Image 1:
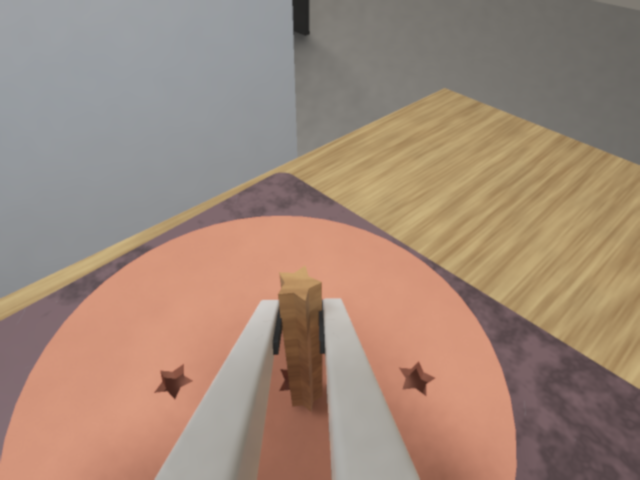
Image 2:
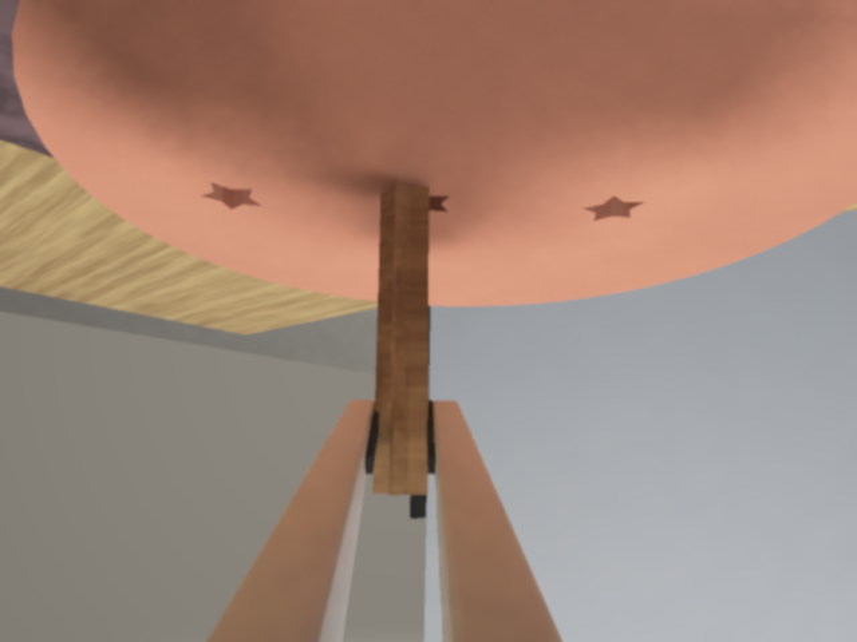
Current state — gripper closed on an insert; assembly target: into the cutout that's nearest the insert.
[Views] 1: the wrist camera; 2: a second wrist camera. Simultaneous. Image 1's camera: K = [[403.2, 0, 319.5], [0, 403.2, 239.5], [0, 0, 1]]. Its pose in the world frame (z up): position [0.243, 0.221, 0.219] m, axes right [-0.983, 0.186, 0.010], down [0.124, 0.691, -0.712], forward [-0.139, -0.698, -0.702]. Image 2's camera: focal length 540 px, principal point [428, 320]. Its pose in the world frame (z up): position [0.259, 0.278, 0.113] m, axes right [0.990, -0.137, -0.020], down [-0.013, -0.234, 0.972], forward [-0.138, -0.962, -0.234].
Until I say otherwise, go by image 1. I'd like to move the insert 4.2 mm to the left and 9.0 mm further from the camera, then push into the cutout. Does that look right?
Yes. It's already straight, so go ahead.

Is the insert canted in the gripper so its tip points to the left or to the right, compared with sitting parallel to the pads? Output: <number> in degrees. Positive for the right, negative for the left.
0

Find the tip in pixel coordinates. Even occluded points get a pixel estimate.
[305, 396]

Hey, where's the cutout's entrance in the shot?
[295, 379]

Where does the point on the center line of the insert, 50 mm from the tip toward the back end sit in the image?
[301, 335]

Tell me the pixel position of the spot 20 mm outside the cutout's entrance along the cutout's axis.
[294, 357]

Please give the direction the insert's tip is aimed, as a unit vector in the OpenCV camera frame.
[0.01, 0.71, 0.70]

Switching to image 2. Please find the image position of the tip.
[407, 193]

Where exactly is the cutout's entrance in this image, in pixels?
[423, 203]

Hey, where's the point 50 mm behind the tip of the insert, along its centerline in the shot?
[404, 372]

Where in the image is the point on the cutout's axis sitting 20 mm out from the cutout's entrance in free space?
[422, 267]

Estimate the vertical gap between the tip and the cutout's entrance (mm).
1.4 mm

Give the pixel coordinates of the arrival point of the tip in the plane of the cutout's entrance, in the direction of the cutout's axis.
[407, 188]

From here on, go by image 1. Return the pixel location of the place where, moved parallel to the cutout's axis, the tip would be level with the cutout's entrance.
[305, 397]

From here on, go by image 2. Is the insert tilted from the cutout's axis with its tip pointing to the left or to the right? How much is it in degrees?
left, 1°
